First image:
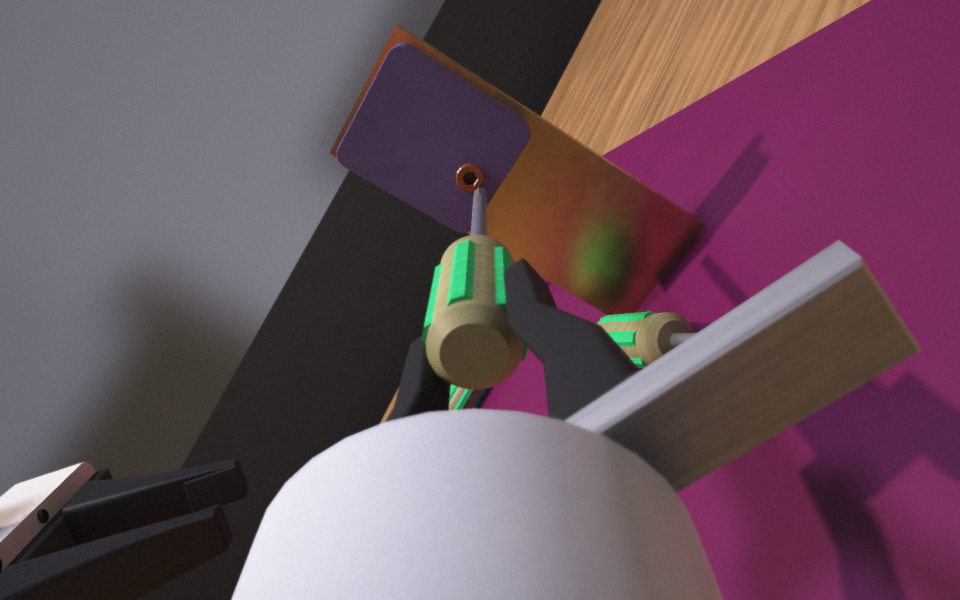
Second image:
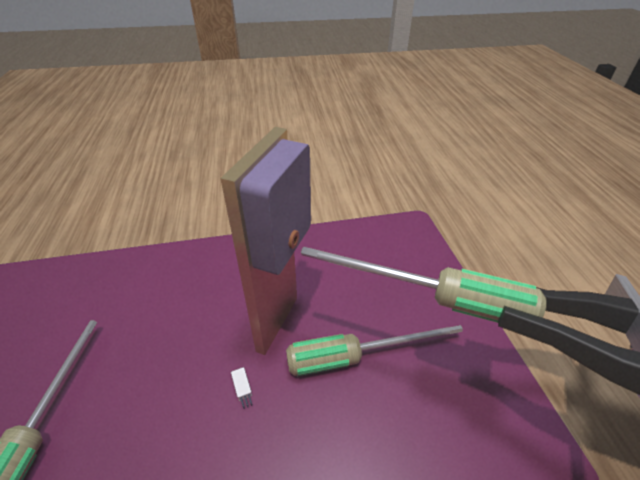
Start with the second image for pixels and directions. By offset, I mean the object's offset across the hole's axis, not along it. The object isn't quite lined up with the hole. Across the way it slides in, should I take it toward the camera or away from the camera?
toward
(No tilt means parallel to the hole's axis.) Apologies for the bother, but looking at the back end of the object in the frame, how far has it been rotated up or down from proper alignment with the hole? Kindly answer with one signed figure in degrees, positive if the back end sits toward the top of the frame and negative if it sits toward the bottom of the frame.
+2°
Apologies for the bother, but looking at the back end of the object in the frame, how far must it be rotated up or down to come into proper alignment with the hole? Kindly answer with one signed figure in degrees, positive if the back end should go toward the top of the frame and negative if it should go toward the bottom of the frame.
-2°
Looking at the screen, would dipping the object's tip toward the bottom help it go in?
No
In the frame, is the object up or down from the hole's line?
It's down from the line in the frame.
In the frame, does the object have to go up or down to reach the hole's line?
It has to go up in the frame.
